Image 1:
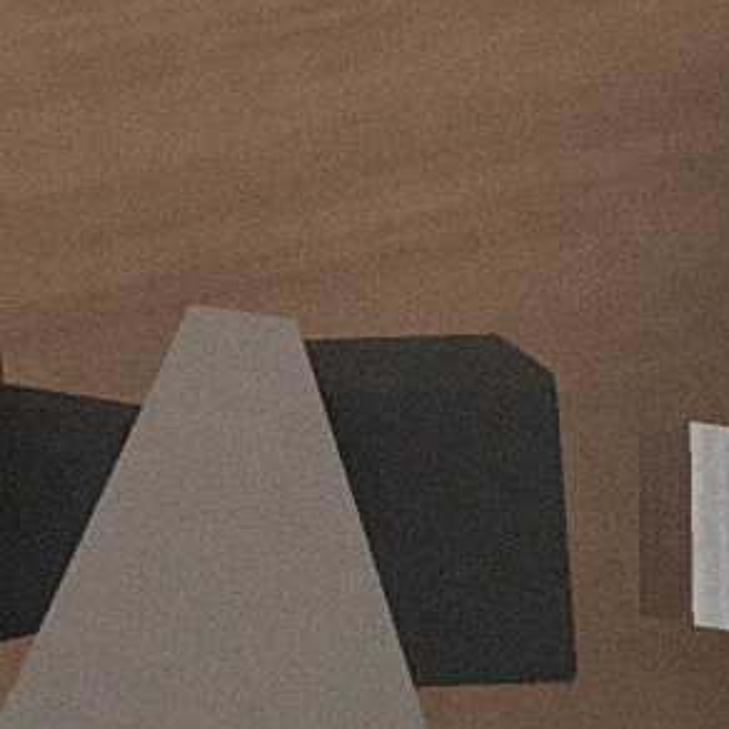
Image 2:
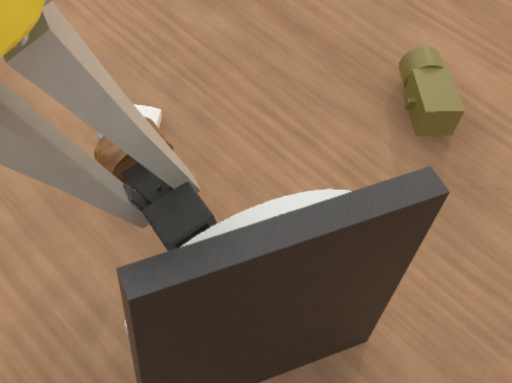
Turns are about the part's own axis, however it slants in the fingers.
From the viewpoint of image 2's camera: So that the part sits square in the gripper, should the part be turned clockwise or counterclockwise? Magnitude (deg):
14° counterclockwise
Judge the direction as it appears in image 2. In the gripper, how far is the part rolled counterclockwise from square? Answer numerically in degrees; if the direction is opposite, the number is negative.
-14
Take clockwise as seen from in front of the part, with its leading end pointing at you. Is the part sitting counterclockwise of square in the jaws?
No
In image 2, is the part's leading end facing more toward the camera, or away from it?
Toward
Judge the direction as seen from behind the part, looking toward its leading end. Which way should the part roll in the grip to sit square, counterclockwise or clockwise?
Clockwise
